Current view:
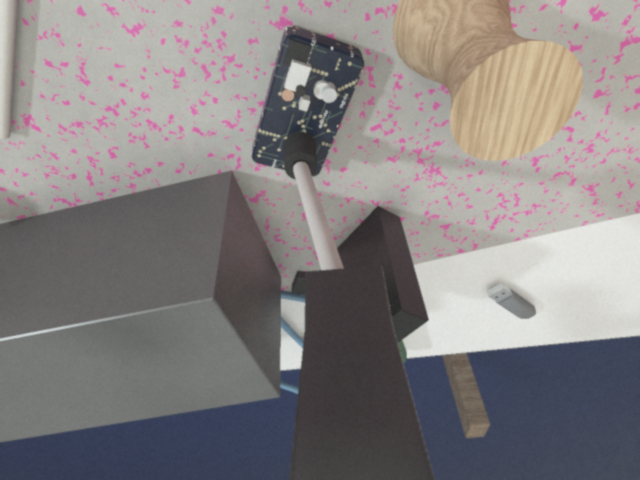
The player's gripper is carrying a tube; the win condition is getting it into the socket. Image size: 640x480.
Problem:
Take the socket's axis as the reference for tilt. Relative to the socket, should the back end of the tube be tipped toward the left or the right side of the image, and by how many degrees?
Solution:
Toward the left side, 7 degrees

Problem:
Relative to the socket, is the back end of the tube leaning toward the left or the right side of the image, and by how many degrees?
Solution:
Toward the right side, 7 degrees

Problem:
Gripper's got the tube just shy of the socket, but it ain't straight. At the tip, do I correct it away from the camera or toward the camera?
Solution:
Toward

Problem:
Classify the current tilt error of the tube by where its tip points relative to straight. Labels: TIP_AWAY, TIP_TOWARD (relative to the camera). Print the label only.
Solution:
TIP_AWAY

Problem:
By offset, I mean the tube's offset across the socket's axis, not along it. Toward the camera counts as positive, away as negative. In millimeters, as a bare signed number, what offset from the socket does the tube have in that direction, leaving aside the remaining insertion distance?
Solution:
1.0

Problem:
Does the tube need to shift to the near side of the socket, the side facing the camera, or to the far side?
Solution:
far
